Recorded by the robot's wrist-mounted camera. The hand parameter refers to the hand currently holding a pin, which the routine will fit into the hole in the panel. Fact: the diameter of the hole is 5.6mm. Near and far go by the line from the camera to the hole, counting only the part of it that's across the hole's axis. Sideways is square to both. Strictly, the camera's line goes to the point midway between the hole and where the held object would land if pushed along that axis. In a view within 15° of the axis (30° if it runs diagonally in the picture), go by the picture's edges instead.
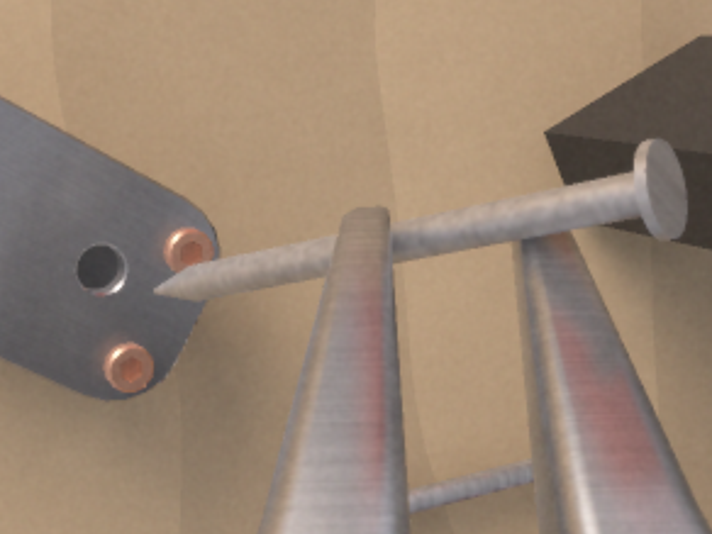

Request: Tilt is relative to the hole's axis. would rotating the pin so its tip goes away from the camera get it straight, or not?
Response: yes
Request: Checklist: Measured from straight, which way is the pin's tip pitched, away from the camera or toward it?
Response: The tip is pitched 19° toward the camera.
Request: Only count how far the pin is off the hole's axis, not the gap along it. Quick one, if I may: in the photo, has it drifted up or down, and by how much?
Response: Up, 0.8 mm
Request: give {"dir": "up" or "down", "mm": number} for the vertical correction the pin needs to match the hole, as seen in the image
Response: {"dir": "down", "mm": 0.8}
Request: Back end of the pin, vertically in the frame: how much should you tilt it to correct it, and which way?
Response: 29°, down
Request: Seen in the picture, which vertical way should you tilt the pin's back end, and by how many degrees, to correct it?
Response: Down, 29°
